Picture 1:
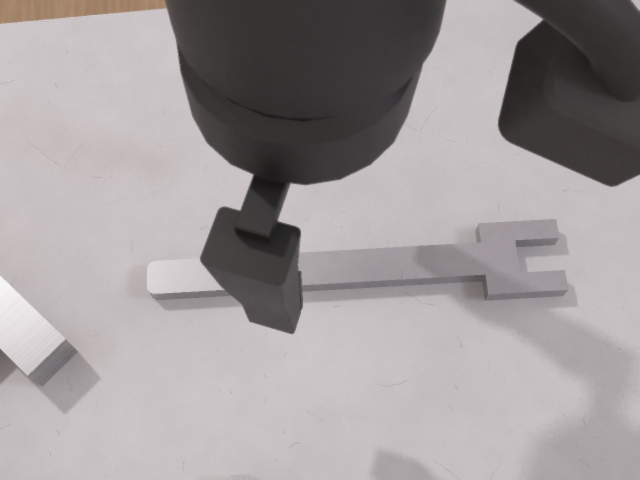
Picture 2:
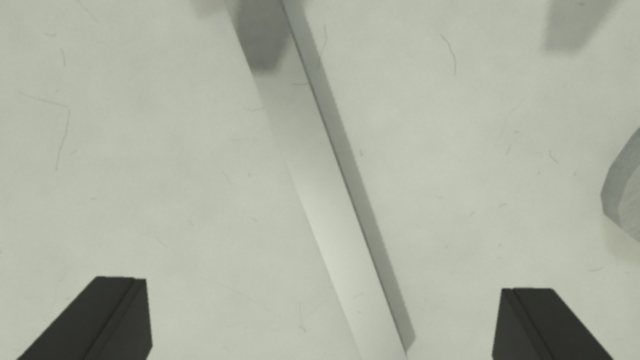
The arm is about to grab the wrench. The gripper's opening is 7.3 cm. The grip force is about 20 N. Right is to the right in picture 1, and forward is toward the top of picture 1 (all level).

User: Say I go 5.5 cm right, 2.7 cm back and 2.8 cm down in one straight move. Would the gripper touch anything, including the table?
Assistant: No.
